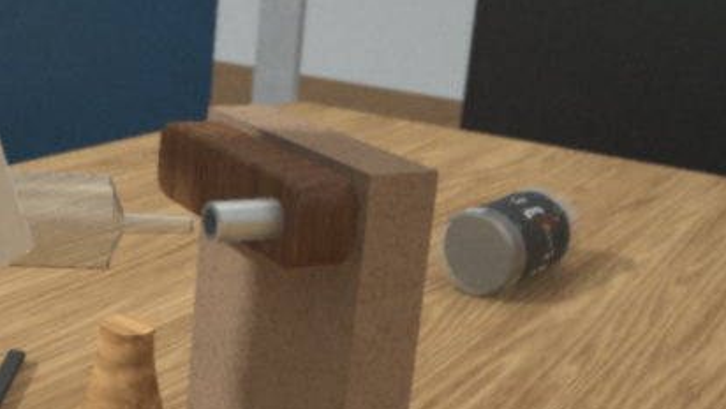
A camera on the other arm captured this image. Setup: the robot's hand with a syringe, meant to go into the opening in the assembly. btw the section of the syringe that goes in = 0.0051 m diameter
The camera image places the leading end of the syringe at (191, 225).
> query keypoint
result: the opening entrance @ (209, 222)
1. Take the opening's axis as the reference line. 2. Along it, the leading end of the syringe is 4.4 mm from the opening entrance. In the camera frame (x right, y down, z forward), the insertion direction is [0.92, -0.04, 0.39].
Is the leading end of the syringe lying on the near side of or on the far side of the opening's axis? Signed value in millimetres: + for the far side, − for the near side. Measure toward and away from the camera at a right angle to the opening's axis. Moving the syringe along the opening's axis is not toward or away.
0.1

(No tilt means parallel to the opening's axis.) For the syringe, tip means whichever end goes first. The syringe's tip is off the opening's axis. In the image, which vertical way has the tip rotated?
Down

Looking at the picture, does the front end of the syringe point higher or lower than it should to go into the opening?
lower

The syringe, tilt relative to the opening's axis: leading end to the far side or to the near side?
near side

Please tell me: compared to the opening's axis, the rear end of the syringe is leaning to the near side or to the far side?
far side
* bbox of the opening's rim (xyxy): [203, 208, 216, 236]
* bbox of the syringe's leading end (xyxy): [190, 216, 193, 234]
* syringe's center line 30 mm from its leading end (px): (53, 220)
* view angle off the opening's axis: 62°
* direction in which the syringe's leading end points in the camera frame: [1.00, 0.04, 0.07]
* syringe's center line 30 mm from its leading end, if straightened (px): (62, 234)
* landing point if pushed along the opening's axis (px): (209, 224)
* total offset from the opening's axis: 0.3 mm
